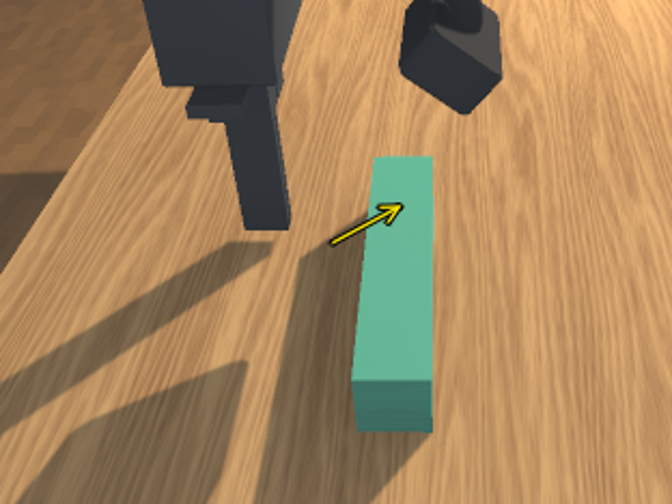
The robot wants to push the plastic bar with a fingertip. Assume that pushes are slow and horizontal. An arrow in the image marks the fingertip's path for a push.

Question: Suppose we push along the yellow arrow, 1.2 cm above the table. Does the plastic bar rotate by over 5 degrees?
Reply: Yes
